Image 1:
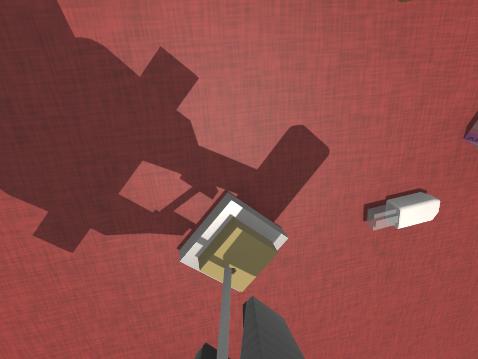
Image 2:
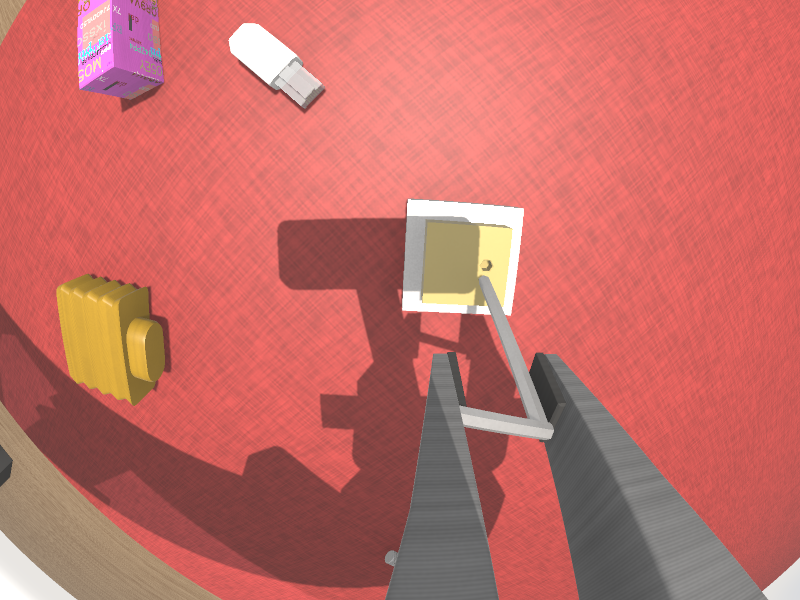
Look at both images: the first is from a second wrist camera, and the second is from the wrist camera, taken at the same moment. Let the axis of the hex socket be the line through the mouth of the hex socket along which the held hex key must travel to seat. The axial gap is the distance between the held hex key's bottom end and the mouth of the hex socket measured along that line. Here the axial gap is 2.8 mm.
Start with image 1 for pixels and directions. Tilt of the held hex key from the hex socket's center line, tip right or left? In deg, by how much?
right, 10°
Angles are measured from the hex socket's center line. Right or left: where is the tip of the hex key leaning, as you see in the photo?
right
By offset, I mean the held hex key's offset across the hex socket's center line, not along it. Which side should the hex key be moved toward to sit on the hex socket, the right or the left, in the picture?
right
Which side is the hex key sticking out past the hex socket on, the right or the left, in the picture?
left
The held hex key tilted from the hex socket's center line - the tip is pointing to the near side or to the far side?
far side
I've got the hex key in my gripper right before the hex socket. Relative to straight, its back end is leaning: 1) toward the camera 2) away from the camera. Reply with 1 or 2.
1
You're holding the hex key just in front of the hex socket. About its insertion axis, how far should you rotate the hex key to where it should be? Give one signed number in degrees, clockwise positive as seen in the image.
-17°
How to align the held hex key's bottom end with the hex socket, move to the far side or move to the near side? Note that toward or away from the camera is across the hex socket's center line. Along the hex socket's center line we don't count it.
far side
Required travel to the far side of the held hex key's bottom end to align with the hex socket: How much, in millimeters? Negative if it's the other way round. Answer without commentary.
4.3
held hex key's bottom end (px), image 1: (228, 269)
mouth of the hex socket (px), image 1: (232, 271)
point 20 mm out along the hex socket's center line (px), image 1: (240, 300)
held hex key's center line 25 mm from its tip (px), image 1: (225, 302)
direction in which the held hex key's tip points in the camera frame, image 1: [0.00, -0.26, 0.96]
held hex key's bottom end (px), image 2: (483, 279)
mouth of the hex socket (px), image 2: (486, 265)
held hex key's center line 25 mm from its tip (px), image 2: (500, 321)
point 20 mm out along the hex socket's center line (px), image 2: (500, 280)
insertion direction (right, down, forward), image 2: [0.00, -0.31, 0.95]
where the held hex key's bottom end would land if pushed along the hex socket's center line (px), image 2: (481, 277)
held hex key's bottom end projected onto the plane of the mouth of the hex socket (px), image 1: (227, 266)
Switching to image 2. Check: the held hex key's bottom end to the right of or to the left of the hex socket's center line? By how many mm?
left, 1.5 mm
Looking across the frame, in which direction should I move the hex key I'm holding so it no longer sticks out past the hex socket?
To the right.
